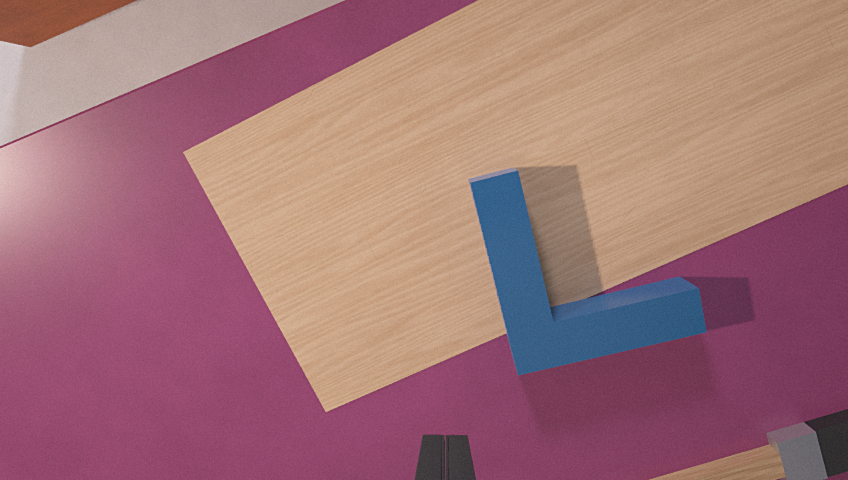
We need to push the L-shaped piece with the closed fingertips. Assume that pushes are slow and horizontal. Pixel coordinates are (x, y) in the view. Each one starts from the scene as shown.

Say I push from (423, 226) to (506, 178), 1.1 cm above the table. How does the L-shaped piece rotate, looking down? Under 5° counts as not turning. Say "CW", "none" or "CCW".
CW

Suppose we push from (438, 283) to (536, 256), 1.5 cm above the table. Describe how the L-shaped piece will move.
It slides, and turns clockwise by about 20° (seen from above).

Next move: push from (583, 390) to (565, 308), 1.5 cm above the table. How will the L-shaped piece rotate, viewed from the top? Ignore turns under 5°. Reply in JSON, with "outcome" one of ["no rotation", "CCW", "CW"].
{"outcome": "no rotation"}

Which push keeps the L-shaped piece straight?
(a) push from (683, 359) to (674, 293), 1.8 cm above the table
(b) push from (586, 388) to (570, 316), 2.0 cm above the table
(b)
